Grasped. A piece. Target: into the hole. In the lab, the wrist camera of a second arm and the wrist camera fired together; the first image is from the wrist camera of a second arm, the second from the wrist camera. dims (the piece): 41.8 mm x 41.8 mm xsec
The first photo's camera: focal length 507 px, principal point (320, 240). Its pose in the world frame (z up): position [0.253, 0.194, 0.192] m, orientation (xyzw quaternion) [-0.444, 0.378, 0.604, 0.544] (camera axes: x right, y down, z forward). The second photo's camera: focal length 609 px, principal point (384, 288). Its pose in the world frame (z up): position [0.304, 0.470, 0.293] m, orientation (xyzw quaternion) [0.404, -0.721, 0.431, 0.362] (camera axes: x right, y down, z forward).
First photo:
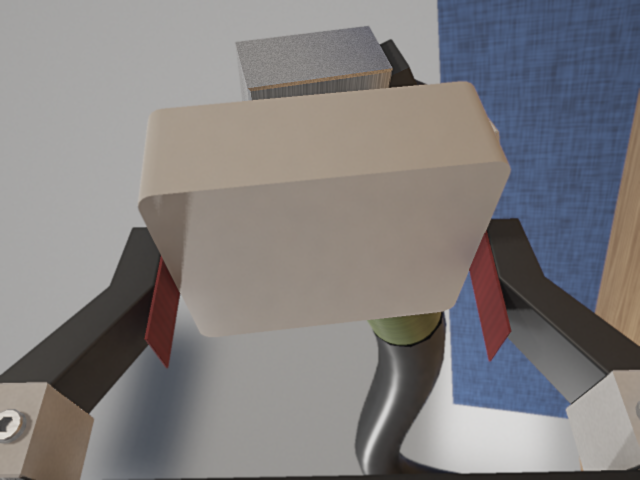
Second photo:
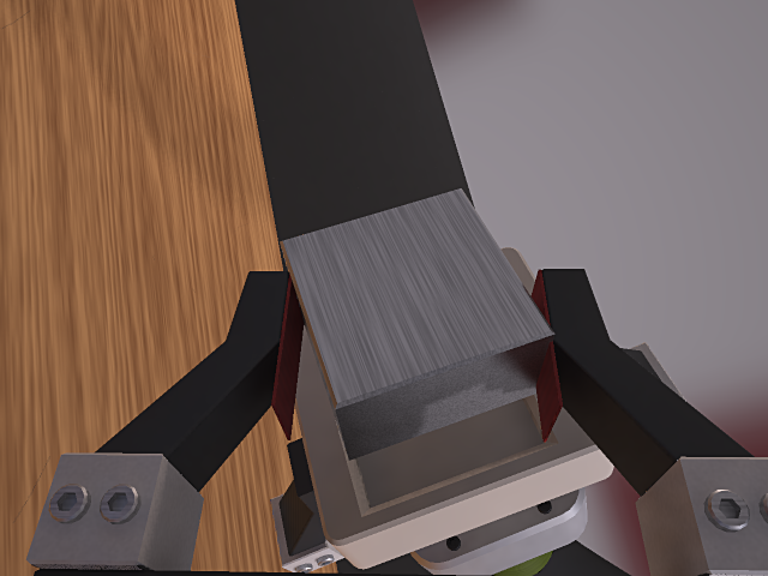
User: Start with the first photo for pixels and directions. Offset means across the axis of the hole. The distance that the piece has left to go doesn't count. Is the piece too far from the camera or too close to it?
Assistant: Too far from the camera, by 1.0 mm.

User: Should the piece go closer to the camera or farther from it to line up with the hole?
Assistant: Closer

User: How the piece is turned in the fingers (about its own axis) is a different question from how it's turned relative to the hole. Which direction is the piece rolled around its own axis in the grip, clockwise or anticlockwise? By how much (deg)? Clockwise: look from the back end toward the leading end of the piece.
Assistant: 21° anticlockwise

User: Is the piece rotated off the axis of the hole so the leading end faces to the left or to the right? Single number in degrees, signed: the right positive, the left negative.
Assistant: 8

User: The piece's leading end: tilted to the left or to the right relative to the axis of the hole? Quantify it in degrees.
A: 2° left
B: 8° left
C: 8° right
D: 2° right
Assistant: C

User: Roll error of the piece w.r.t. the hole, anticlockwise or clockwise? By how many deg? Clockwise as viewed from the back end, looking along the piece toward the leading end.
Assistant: 3° anticlockwise

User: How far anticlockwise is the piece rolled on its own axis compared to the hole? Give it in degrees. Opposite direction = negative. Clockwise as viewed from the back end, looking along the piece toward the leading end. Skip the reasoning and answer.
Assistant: 3
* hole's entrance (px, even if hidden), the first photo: (328, 194)
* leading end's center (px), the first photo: (320, 136)
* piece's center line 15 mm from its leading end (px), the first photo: (309, 105)
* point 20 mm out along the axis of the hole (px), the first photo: (320, 144)
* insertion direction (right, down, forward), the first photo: [0.11, 0.81, -0.57]
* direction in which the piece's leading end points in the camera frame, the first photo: [0.25, 0.79, -0.57]
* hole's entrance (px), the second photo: (426, 391)
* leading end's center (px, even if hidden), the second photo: (410, 347)
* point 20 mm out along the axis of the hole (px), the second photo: (414, 353)
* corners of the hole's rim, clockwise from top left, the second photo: (324, 351), (475, 295), (547, 438), (367, 506)
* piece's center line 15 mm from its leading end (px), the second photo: (407, 308)
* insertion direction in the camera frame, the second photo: [0.20, 0.58, 0.79]
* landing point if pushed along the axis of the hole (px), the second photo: (425, 395)
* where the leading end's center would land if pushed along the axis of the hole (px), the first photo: (330, 196)

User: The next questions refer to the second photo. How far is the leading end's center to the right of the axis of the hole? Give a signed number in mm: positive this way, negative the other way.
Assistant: -0.5
